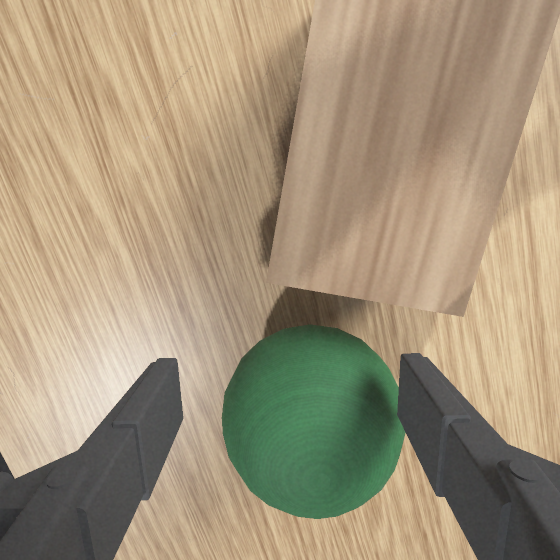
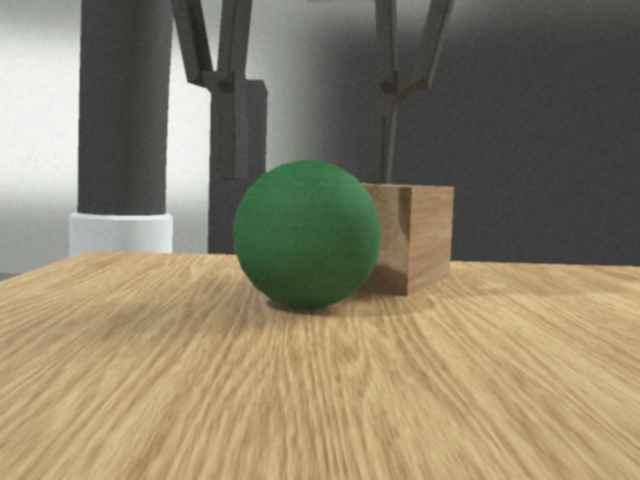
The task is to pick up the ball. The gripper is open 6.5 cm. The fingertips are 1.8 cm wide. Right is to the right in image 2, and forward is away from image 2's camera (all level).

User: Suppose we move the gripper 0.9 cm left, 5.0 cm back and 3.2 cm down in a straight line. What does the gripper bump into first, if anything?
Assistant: The ball
